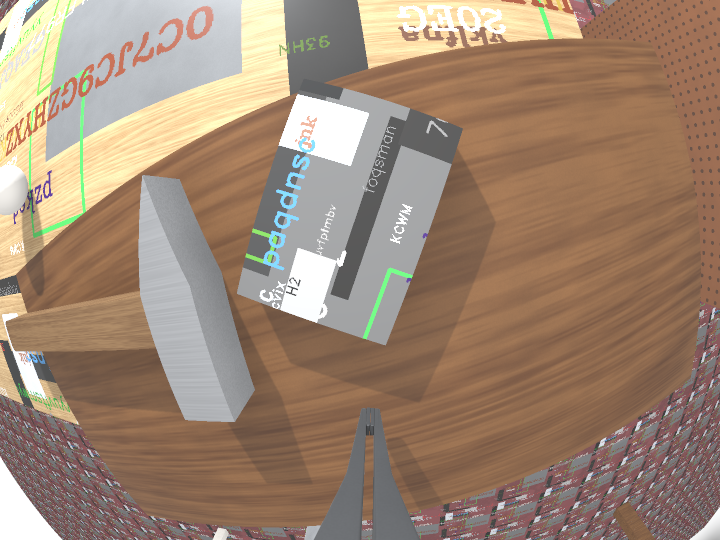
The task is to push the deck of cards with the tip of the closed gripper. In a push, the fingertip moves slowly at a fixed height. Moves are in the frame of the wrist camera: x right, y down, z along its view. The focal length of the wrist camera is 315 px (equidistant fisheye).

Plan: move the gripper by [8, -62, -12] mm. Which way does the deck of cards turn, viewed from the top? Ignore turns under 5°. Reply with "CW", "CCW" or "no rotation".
CCW

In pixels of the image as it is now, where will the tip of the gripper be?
[389, 293]

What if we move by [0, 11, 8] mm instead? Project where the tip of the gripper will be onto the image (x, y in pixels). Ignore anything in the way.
[369, 424]

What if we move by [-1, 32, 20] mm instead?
[366, 444]

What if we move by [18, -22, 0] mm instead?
[407, 372]
